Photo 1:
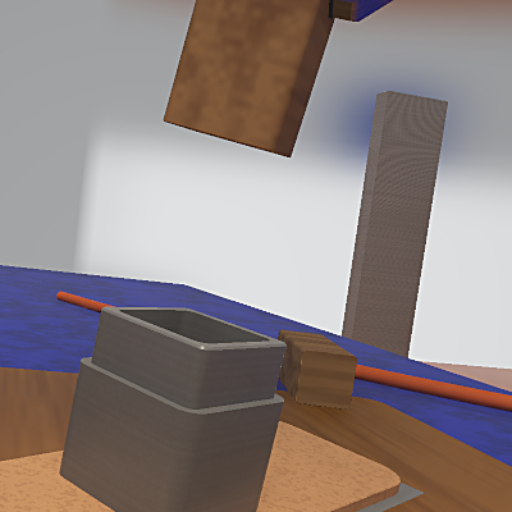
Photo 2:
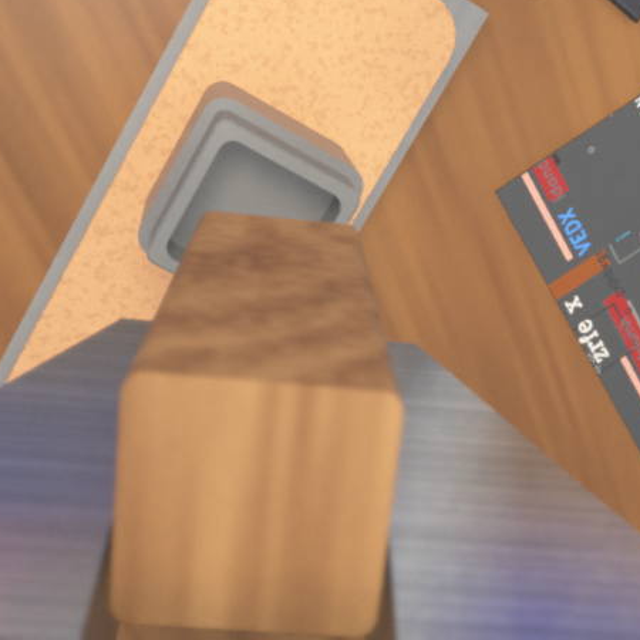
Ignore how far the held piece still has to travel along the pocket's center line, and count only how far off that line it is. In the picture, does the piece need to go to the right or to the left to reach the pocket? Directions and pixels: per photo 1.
It needs to go to the right.
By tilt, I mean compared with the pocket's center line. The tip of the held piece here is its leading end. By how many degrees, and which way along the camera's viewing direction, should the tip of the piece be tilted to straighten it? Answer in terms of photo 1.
3.5° toward the camera
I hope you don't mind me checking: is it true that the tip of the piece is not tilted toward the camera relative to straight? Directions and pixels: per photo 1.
Yes
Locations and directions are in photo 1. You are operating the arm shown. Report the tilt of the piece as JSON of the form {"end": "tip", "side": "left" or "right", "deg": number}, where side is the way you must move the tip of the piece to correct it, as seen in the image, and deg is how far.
{"end": "tip", "side": "right", "deg": 4.3}
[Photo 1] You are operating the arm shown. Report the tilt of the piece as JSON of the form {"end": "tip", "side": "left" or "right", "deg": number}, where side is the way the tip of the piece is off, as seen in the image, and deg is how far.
{"end": "tip", "side": "left", "deg": 4.3}
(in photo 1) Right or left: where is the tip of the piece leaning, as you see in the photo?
left
